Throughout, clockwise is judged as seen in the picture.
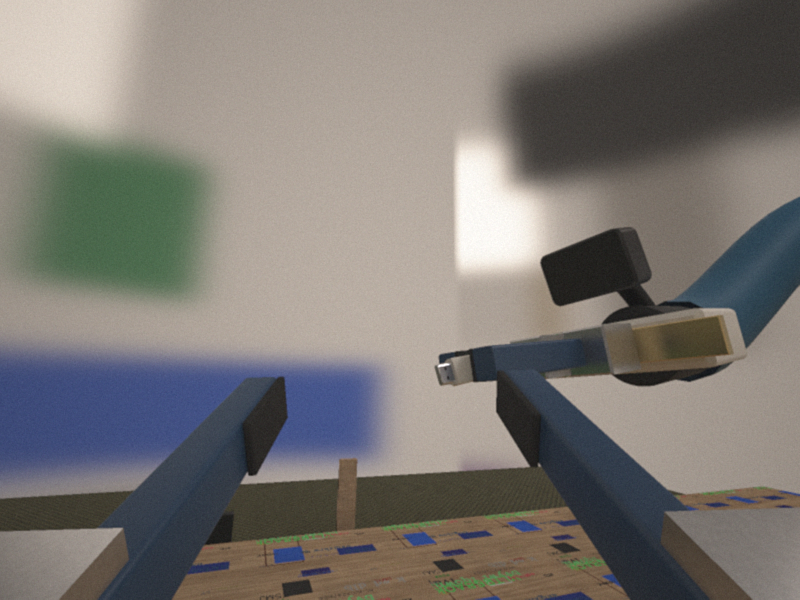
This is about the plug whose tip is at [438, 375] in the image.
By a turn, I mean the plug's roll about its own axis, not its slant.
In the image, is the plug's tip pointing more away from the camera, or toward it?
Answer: toward
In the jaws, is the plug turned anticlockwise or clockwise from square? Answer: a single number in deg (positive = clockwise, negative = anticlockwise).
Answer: -8
